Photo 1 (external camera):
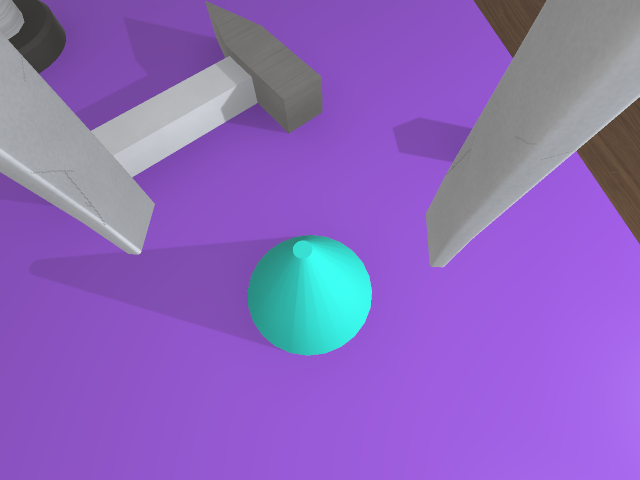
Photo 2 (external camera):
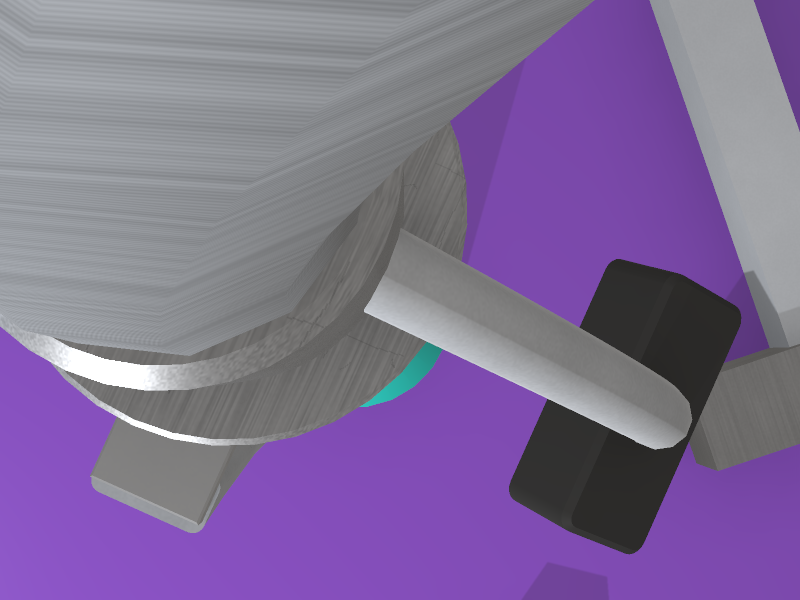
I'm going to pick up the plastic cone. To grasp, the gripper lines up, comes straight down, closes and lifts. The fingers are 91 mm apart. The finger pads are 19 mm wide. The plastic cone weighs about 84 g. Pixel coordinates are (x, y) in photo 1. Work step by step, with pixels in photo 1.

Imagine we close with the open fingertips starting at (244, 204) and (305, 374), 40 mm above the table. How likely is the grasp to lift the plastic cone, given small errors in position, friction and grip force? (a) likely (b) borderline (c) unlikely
Way in: clear.
The fingers overlap it by 13 mm from their tips.
They meet a corner or a slope.
That's too steep for friction to hold.
Answer: c
